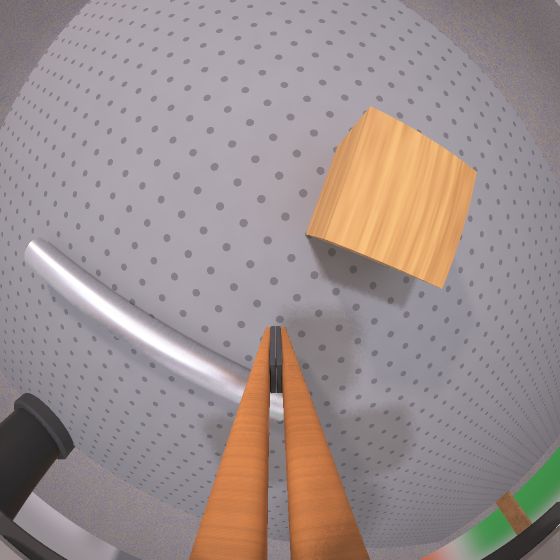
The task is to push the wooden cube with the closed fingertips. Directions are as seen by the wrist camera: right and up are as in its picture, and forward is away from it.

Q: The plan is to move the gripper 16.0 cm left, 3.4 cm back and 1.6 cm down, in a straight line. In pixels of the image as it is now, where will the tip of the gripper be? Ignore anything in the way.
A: (28, 353)

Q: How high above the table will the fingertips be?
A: 4.9 cm

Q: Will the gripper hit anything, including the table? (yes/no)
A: no

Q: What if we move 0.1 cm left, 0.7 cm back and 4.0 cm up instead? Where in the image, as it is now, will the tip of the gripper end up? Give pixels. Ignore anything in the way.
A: (273, 263)

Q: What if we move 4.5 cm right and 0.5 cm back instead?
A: (360, 338)

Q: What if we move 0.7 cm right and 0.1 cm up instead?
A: (288, 336)

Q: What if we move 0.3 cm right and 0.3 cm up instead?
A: (281, 332)
